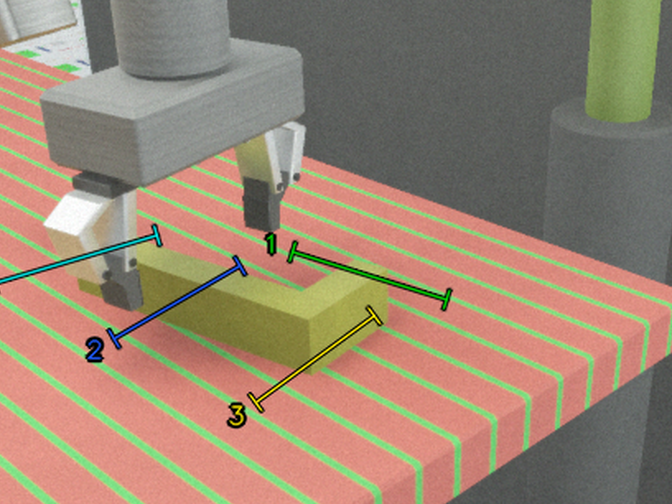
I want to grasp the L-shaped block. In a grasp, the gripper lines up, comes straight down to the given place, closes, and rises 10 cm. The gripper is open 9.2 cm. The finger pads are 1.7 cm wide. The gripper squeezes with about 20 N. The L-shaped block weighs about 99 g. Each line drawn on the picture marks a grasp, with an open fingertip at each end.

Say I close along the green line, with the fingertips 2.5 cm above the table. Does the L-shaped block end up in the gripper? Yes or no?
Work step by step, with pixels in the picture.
Open fingertips: (292, 251) and (446, 299)
Way in: clear.
The fingers overlap it by 0.4 cm from their tips.
Width at the pads: 1.9 cm
Once gripped, the pads press on it head-on.
Weight: about 99 g
Center of mass: (228, 298), 6.7 cm horizontally from the middle of where it's gripped
The pads can hold that.
Answer: Yes
